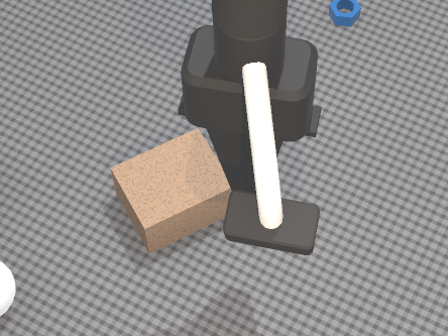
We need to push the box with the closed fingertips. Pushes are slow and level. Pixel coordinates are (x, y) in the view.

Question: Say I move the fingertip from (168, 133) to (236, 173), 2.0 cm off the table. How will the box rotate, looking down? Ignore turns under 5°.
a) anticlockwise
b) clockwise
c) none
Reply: b
